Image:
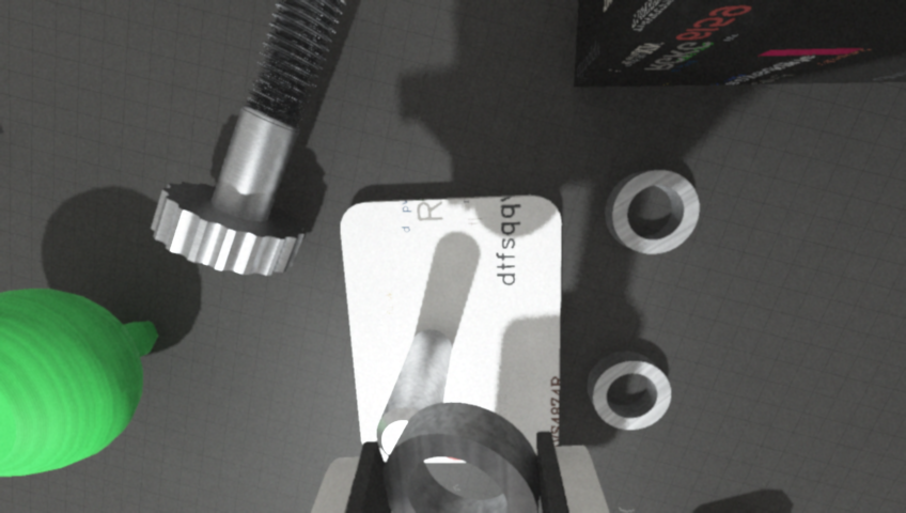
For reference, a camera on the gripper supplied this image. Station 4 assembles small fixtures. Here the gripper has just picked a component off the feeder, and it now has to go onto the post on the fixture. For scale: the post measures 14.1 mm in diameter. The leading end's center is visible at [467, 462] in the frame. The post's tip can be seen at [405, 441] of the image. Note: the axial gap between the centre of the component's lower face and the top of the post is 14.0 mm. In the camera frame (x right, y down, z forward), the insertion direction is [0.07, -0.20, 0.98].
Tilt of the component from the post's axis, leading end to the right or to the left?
right
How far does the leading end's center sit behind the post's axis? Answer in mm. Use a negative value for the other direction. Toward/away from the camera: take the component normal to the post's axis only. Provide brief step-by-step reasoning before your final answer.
Leading end at [467, 462], post at [405, 441]
Gap along the axis ≈ 14.0 mm
Pushed straight on, it lands at [469, 415]
Its miss has a component of 38.0 px toward the viewer
Scale that way ≈ 4.09 px/mm
Offset = 38.0 / 4.09 = 9.3 mm
=> -9.3
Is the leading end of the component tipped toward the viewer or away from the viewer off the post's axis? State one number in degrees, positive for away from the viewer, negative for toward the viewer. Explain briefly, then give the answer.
If it were straight, the component would be seen about 40° from end-on
It's seen about 47° from end-on
Its tail end leans 47 - 40 = 7° away from the viewer, so its leading end points toward the viewer
=> -7
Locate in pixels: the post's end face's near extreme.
[408, 421]
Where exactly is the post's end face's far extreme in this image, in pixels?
[402, 461]
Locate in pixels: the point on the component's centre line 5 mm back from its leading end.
[460, 485]
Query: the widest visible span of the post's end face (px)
46
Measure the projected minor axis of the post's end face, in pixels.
40
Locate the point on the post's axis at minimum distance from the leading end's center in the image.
[390, 492]
